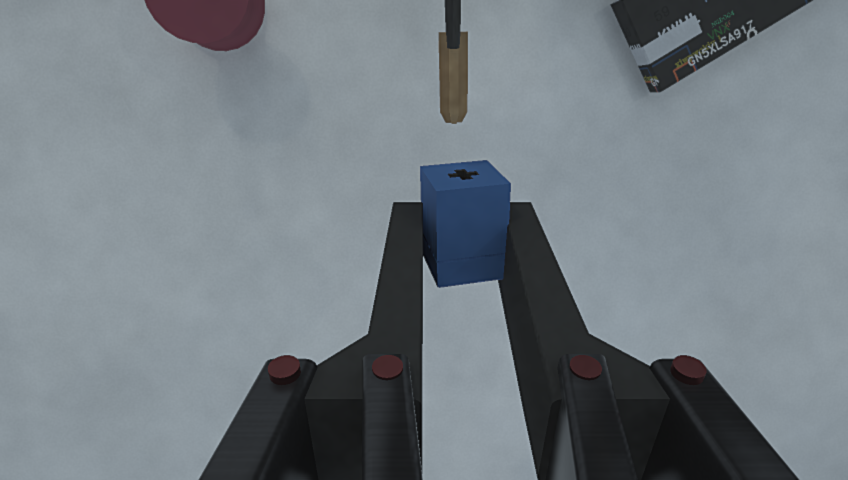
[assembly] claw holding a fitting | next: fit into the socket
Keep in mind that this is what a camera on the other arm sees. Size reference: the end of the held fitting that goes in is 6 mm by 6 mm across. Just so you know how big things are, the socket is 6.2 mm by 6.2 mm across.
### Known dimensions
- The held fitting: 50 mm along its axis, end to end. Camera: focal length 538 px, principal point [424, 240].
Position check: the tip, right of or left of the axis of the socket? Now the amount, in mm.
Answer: left, 2 mm

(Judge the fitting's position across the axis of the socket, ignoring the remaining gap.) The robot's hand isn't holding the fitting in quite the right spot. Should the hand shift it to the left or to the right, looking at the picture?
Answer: It should shift it to the right.
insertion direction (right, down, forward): [0.02, 0.89, 0.45]

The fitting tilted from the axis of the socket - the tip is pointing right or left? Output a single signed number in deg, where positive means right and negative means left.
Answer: 1

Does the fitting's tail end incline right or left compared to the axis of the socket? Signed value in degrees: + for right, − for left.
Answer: -1
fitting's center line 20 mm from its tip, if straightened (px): [454, 24]

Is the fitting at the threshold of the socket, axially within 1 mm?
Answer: no
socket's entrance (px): [463, 174]
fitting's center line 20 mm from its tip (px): [452, 24]
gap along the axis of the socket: 11 mm
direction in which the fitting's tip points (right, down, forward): [0.03, 0.91, 0.41]

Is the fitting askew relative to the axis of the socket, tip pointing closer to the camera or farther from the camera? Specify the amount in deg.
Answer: closer, 2 deg
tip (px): [453, 122]

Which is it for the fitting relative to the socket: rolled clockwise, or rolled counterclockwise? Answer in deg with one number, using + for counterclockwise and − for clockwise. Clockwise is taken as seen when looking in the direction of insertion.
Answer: -12
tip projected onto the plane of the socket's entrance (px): [453, 168]

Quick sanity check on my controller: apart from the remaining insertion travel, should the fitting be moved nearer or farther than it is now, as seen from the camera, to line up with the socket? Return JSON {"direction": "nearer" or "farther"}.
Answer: {"direction": "nearer"}

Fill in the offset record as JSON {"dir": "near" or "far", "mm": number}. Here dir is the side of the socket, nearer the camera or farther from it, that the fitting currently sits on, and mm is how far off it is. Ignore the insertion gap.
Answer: {"dir": "far", "mm": 4}
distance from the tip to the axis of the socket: 4 mm
